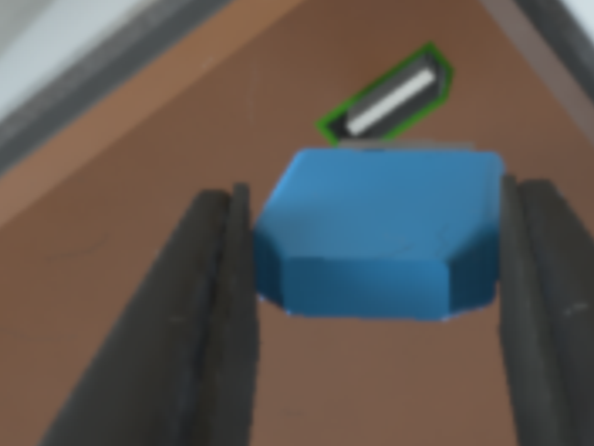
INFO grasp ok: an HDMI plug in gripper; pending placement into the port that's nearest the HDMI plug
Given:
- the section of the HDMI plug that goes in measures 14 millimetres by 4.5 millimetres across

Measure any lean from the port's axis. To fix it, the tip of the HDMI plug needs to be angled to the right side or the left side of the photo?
It needs to be angled to the left side.
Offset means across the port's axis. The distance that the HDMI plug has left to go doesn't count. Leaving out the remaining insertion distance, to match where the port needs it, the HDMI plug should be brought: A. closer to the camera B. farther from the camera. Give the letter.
A
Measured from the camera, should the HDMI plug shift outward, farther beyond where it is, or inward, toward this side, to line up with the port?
Inward
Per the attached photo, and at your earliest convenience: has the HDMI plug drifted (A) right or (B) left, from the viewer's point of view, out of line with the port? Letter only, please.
A
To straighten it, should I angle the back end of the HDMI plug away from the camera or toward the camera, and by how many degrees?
Away from the camera, 9.3 degrees
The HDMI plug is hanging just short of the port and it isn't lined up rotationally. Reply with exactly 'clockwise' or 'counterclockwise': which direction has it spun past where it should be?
clockwise
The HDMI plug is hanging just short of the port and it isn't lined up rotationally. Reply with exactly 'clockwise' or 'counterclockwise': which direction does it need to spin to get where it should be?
counterclockwise
